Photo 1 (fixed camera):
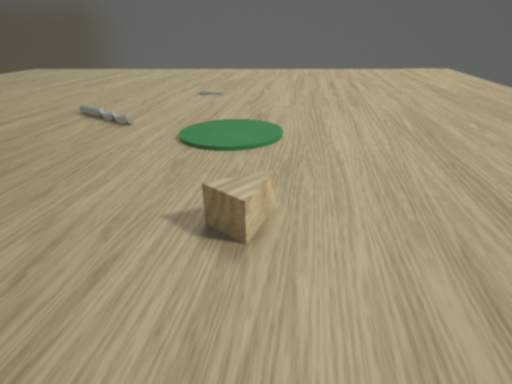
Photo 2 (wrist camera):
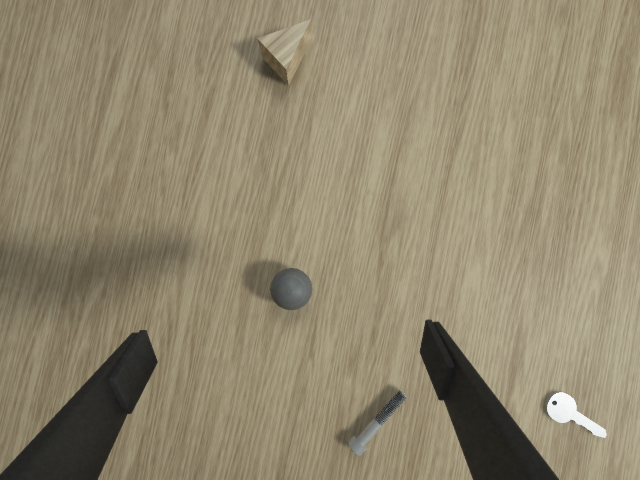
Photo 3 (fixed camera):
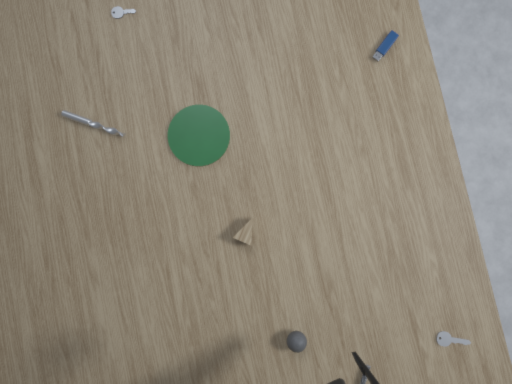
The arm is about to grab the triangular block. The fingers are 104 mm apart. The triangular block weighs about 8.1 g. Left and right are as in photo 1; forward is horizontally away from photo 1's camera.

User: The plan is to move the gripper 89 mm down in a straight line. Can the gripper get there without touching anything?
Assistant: Yes.
